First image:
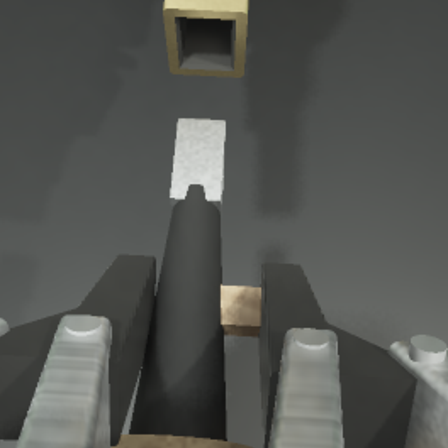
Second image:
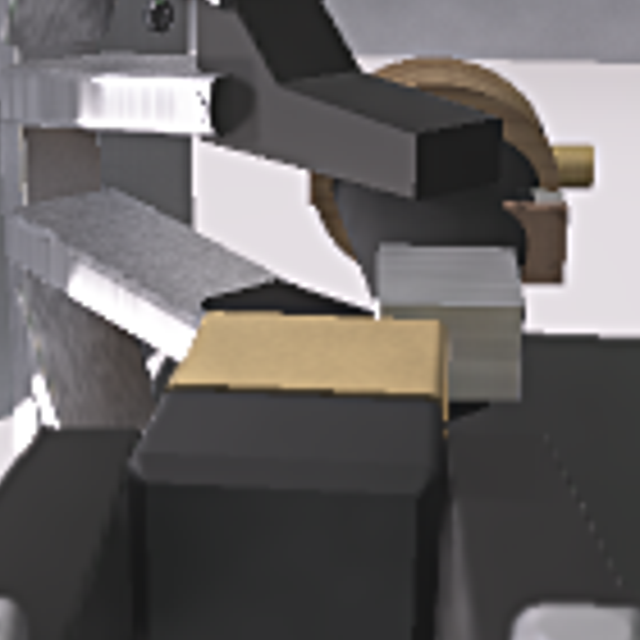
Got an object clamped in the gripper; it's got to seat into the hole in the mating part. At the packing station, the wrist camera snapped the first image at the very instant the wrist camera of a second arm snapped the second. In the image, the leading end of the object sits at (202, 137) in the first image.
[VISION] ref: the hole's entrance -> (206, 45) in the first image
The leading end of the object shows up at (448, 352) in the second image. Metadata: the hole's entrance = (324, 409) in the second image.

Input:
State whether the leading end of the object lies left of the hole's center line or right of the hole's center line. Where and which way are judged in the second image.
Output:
Right
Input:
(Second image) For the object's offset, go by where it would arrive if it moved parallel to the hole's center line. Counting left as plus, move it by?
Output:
9.6 mm
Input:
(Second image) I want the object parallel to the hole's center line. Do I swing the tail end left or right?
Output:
Right
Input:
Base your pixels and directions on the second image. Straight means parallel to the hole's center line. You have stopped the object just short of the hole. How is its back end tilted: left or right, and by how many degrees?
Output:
Left, 3°
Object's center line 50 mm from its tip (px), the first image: (182, 383)
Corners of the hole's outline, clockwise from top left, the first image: (178, 19), (232, 22), (230, 68), (182, 66)
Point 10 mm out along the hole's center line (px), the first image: (202, 87)
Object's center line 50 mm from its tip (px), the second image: (437, 209)
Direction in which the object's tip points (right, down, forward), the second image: [-0.02, 0.34, -0.94]
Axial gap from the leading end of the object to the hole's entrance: 15.2 mm
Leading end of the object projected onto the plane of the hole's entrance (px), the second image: (444, 416)
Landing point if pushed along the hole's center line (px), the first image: (207, 75)
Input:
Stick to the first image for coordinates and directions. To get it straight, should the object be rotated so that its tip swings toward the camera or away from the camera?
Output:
Toward the camera
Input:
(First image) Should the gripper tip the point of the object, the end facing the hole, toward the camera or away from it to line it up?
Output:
Toward the camera
